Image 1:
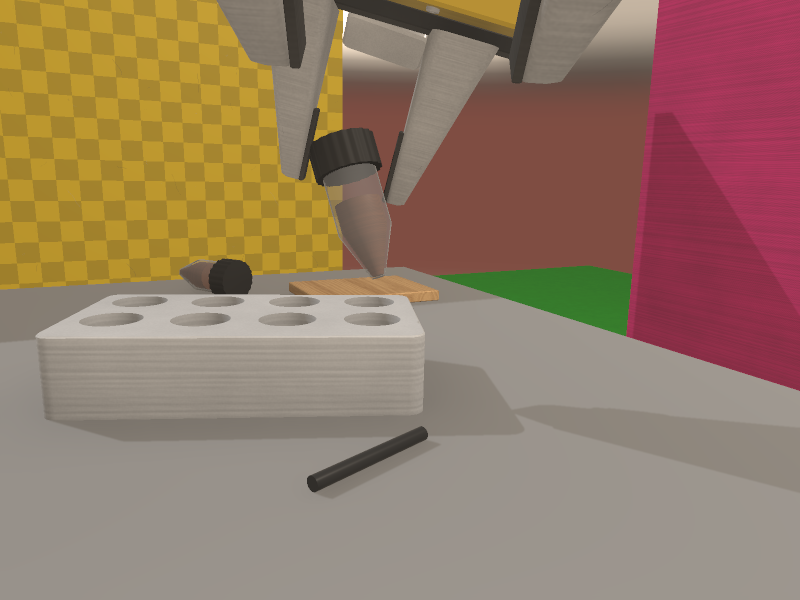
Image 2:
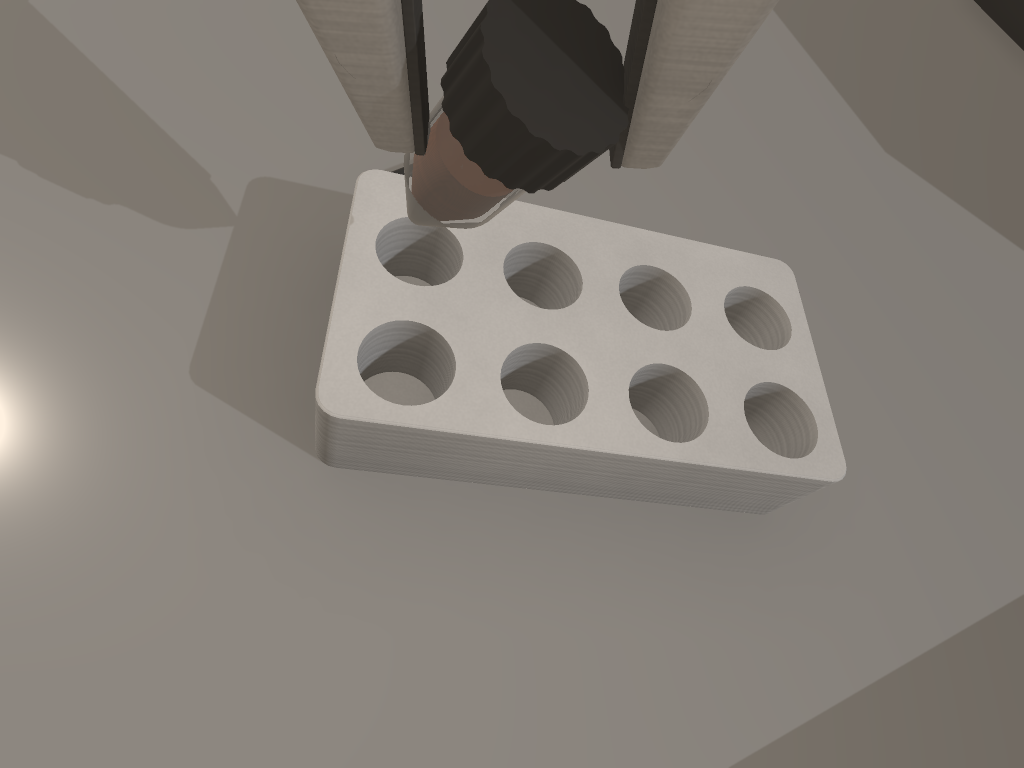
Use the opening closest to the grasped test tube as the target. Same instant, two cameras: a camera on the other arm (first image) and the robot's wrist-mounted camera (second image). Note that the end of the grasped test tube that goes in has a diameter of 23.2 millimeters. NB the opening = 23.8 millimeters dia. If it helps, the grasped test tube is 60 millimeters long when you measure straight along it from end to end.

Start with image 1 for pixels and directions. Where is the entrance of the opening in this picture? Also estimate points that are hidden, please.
(372, 319)
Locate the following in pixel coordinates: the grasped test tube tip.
(378, 277)
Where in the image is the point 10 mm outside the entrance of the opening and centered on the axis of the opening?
(372, 295)
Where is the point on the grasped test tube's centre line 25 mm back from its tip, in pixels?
(362, 220)
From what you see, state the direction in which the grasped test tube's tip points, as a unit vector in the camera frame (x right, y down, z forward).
[0.27, 0.96, -0.06]
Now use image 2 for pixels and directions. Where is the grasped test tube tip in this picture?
(418, 214)
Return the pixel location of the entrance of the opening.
(420, 250)
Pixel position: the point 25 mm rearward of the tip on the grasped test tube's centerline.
(463, 167)
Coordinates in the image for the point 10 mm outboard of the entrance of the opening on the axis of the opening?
(426, 224)
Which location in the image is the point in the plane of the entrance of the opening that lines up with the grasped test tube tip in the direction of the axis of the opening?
(409, 259)
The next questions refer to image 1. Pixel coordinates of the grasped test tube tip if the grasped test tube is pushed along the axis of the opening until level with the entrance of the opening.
(378, 316)
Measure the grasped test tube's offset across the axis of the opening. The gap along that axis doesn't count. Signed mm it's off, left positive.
-2.5 mm
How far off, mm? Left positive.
-2.5 mm
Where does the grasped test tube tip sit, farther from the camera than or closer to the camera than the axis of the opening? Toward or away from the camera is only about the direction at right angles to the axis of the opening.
Farther
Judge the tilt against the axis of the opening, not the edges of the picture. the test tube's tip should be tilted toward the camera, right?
no
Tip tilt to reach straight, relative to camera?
16° away from the camera.
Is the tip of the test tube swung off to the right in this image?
Yes.
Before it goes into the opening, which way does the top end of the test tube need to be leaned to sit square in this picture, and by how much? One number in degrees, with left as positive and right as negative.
-16°
